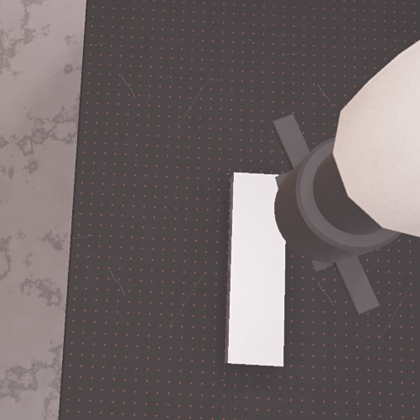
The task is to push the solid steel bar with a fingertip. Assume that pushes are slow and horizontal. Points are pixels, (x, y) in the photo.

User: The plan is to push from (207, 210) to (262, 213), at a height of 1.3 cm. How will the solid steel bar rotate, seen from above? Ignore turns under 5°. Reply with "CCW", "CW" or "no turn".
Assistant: CW
